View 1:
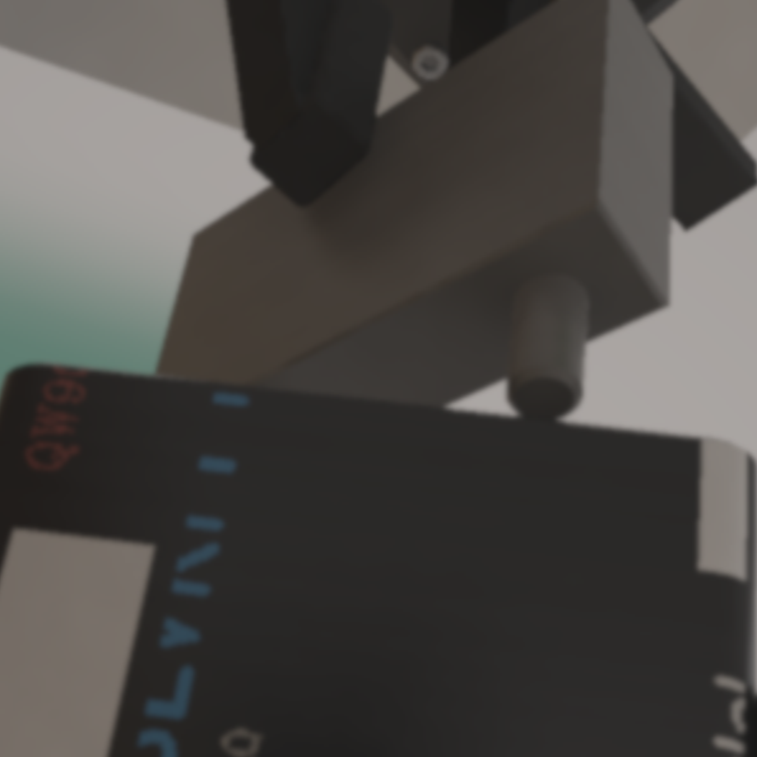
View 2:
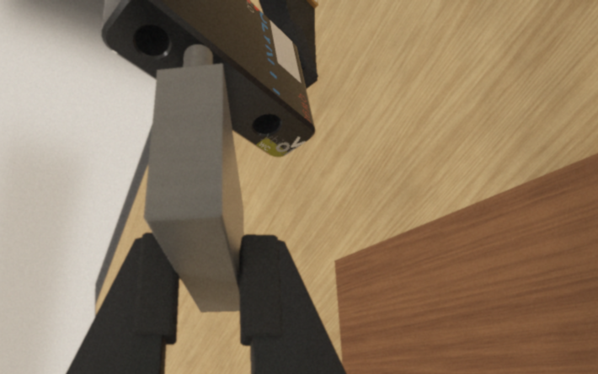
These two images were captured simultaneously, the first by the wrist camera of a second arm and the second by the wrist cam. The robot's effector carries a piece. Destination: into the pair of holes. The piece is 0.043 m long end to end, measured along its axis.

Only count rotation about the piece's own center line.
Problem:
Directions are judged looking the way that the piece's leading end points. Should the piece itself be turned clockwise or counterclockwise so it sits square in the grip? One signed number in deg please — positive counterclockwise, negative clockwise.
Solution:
-9
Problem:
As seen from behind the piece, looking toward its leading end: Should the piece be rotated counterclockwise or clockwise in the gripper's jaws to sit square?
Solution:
Clockwise
